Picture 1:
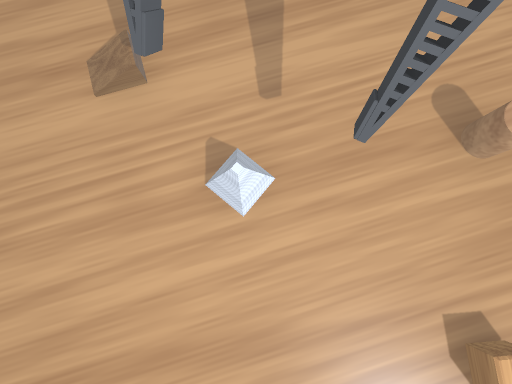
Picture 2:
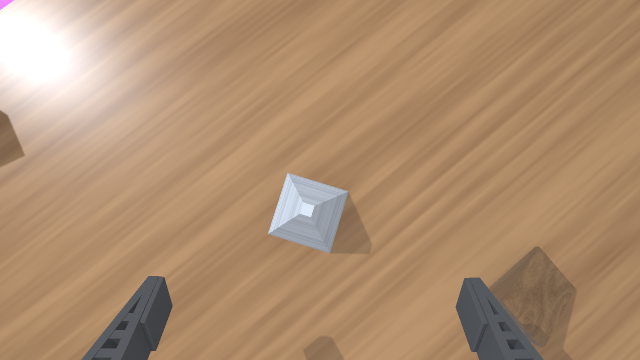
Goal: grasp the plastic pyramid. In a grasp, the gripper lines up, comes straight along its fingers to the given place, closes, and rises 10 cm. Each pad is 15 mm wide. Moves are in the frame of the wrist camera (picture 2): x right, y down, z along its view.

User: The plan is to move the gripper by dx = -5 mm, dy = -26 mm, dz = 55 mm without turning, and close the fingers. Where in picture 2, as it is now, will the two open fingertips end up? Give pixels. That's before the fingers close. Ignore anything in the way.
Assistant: (201, 207) and (410, 209)

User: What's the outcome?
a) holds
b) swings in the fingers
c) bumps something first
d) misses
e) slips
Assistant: a

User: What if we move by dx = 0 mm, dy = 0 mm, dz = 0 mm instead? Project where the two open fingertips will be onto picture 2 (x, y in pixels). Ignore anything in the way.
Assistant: (168, 291) and (458, 292)

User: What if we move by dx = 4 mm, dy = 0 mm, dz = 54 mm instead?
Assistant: (219, 260) and (428, 261)

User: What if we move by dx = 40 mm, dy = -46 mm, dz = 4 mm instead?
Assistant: (283, 162) and (565, 164)

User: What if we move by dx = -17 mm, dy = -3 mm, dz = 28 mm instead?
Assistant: (153, 266) and (396, 267)

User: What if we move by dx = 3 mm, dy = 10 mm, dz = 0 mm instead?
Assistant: (176, 319) and (466, 320)

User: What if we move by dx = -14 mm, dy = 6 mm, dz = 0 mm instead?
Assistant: (130, 308) and (420, 309)
